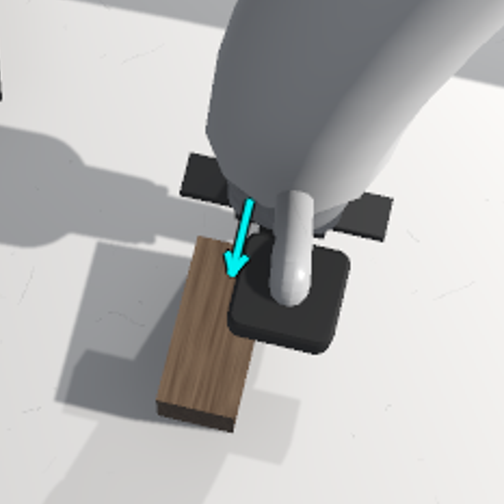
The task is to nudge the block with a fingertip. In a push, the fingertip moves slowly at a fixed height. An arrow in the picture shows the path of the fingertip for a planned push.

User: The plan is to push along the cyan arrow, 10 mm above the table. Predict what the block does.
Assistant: It slides along with almost no turn.
